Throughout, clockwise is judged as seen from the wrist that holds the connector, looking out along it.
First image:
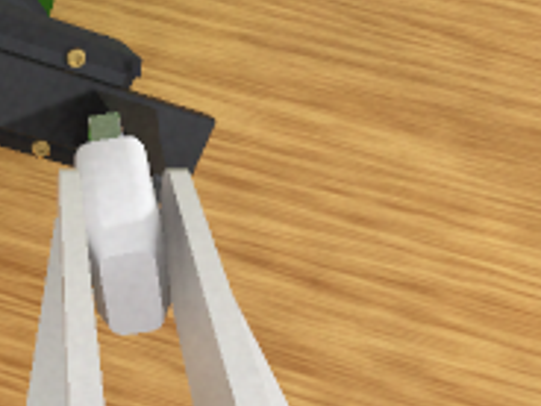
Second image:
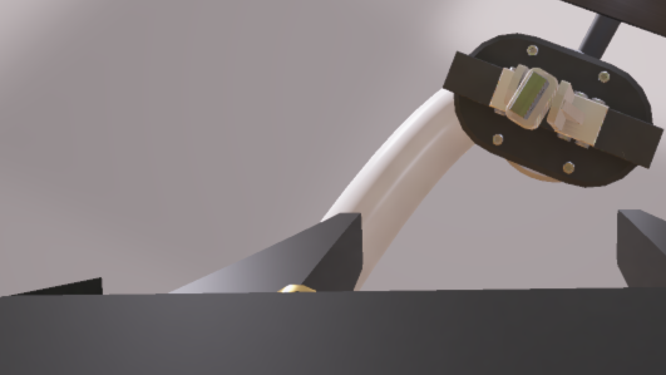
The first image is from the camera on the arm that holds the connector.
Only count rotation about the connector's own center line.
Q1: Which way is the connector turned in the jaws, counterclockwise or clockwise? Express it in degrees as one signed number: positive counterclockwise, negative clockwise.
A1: 11
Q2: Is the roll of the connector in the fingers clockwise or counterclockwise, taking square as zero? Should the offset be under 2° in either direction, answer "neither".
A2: counterclockwise
